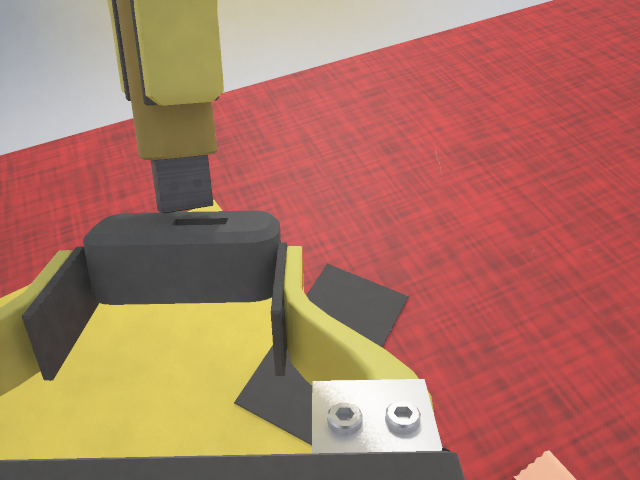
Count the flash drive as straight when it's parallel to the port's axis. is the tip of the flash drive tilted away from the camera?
no
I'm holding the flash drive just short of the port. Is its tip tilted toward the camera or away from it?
Toward the camera.
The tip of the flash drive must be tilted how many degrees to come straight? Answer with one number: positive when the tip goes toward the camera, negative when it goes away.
-7°
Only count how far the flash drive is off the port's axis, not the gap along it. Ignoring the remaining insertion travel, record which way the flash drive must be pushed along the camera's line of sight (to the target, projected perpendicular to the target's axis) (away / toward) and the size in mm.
Toward, 2 mm
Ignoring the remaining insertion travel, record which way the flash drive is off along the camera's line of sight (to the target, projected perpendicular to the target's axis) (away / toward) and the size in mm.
Away, 2 mm
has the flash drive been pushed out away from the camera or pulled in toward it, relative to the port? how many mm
pushed out away from the camera, 2 mm
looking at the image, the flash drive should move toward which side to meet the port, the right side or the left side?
the right side
